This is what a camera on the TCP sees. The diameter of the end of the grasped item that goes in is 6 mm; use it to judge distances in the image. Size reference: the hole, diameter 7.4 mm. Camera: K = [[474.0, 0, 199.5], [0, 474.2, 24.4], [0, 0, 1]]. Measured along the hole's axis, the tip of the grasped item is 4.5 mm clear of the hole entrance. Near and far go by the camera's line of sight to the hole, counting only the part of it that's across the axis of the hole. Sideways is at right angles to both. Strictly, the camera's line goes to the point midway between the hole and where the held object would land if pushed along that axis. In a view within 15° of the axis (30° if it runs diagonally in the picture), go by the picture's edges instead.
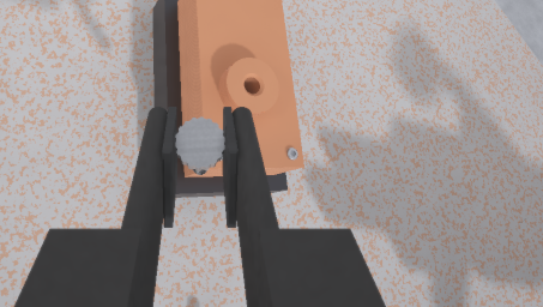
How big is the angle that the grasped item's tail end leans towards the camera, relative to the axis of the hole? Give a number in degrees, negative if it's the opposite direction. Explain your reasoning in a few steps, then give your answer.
Tip at [200, 166]
30 mm back along its center line: [200, 151]
If it were straight, that would be at [230, 154]
The difference has a component of 23.7 px closer to the camera
At about 3.01 px/mm, that's 23.7 / 3.01 = 7.9 mm
Its tail end leans asin(7.9 / 30) = 15° that way, so its tip points farther from the camera
=> 15

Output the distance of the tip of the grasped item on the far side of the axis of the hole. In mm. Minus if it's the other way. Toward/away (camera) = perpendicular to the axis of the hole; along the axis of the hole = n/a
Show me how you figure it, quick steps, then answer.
Tip at [200, 166], hole at [253, 84]
Gap along the axis ≈ 4.5 mm
Pushed straight in, it lands at [196, 168]
Its miss has a component of 90.1 px closer to the camera
Scale that way ≈ 2.29 px/mm
Offset = 90.1 / 2.29 = 39.3 mm
=> -39.3

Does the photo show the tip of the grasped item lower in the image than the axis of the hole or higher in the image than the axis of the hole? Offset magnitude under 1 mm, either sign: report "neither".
lower

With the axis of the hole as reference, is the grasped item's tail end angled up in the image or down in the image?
up
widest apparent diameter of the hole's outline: 18 px
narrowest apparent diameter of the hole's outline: 15 px
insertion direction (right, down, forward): [-0.32, 0.39, 0.86]
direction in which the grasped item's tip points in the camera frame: [0.00, 0.43, 0.90]
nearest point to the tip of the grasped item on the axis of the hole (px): [257, 81]
